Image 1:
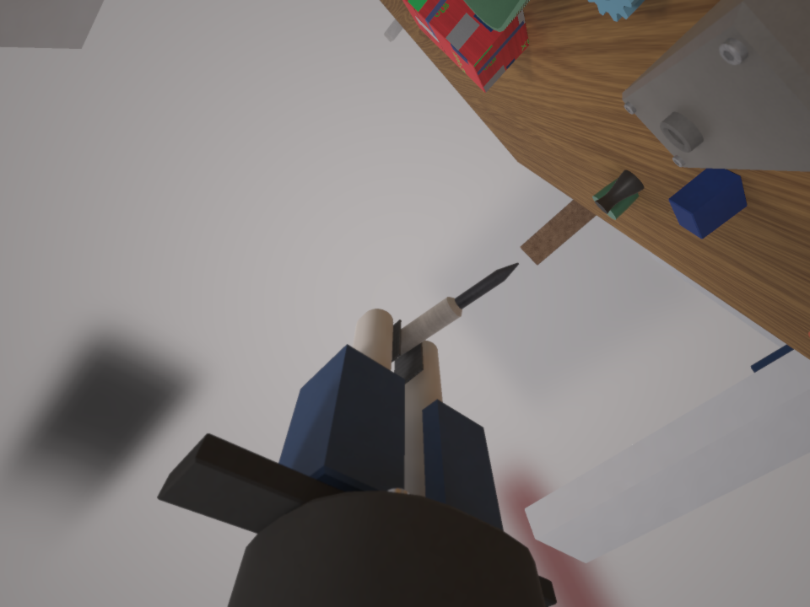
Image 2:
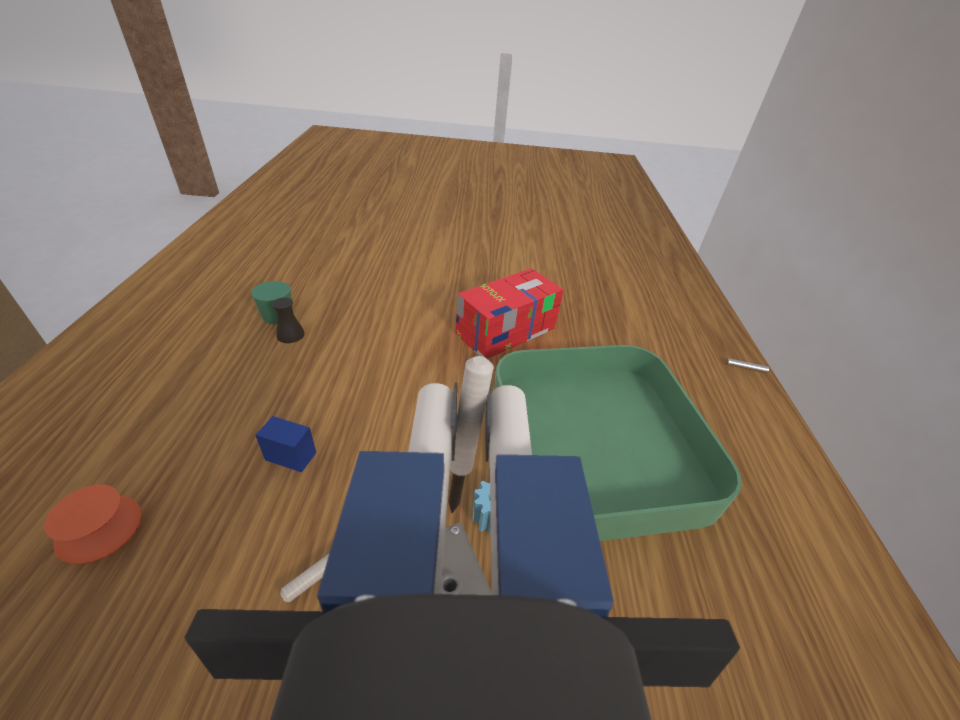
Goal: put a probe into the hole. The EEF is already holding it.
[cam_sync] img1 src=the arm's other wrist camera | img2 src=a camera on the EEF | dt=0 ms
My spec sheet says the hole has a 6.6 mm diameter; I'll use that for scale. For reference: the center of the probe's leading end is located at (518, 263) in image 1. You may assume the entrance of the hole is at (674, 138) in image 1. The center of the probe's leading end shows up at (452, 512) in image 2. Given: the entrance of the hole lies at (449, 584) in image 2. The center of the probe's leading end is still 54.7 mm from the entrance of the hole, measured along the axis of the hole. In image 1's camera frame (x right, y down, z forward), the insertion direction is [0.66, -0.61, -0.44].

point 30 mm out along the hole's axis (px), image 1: (582, 214)
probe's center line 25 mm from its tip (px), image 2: (459, 471)
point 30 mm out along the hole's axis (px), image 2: (449, 548)
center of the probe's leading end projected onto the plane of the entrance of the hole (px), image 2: (452, 583)
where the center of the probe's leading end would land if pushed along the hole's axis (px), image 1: (671, 135)
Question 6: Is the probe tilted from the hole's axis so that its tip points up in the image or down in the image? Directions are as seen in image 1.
down
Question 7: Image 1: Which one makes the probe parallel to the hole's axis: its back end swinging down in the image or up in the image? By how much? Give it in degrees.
6° down
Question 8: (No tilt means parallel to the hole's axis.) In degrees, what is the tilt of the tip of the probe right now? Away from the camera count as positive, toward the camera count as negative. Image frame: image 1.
+3°
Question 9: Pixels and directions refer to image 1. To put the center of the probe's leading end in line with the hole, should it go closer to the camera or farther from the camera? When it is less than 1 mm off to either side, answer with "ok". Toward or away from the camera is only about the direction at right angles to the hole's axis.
ok
